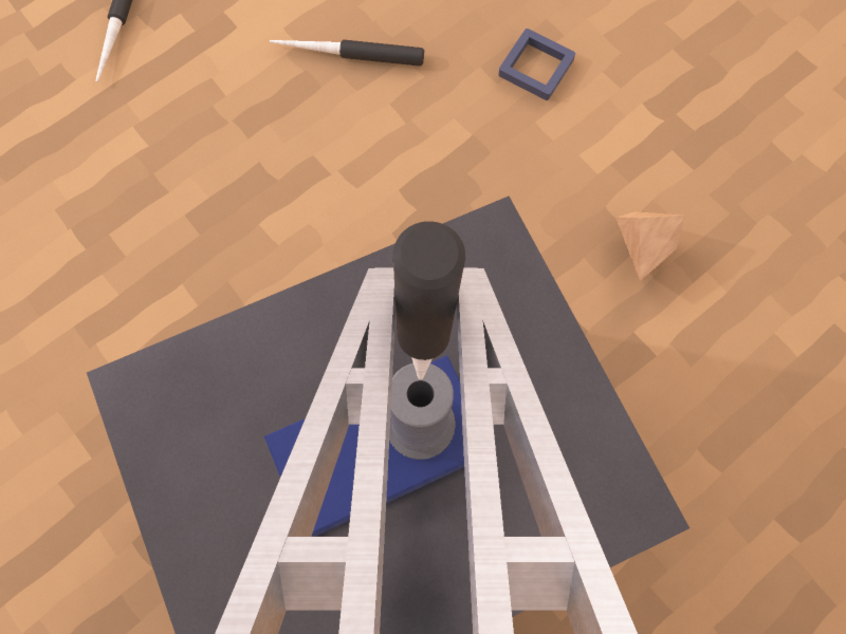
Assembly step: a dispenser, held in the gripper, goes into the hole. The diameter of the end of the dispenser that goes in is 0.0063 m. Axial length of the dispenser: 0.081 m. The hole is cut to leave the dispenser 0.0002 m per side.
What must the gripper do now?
Swing the dispenser's rear end 3° toward the top of the picture, pivoting on its tip. Shift the dispenser 0.7 mm toward the top of the picture. Then guide it straight in.
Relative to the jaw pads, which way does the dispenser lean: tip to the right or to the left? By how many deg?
1° left
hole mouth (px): (420, 393)
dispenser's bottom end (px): (420, 376)
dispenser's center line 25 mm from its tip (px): (422, 351)
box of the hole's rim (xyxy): [406, 380, 434, 407]
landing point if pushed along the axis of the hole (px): (420, 396)
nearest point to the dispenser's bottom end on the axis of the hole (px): (420, 373)
